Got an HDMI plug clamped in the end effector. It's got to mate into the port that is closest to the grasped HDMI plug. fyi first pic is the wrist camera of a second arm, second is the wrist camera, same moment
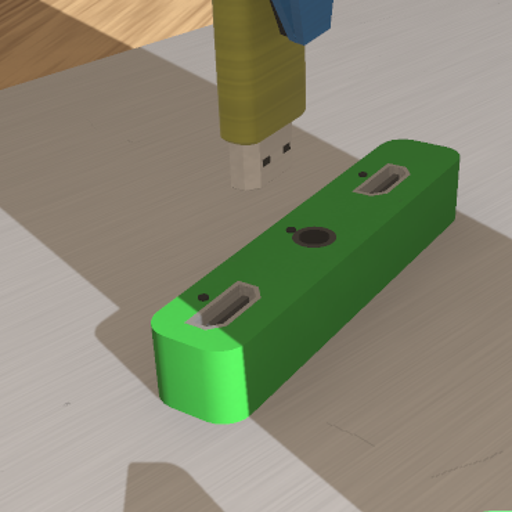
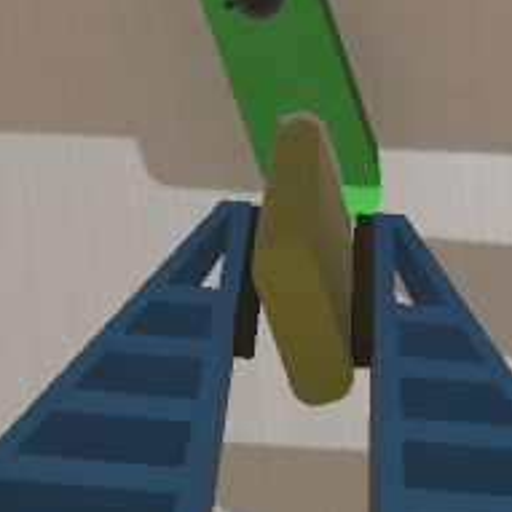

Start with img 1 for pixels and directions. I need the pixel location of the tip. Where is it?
[266, 175]
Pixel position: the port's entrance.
[227, 306]
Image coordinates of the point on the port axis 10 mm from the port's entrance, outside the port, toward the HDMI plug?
[224, 257]
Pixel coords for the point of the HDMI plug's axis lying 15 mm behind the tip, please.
[262, 89]
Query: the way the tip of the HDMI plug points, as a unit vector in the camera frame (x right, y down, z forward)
[0.05, 0.83, 0.55]
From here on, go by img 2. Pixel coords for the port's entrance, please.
[314, 155]
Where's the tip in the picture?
[314, 157]
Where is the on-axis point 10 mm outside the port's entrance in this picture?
[312, 179]
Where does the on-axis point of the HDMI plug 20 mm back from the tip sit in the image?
[310, 219]
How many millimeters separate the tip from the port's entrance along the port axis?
22.7 mm
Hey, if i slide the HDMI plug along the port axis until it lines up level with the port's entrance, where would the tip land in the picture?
[318, 104]
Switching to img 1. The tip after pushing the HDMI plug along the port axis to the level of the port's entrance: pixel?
[270, 290]
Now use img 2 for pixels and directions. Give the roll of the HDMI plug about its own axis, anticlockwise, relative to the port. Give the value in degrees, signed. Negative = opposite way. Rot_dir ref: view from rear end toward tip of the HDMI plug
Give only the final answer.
0
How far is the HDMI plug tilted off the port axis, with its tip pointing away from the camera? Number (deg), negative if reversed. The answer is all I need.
0
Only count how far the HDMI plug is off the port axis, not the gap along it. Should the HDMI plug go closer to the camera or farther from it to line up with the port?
Farther
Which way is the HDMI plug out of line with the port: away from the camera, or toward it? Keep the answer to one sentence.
It is out of line toward the camera.
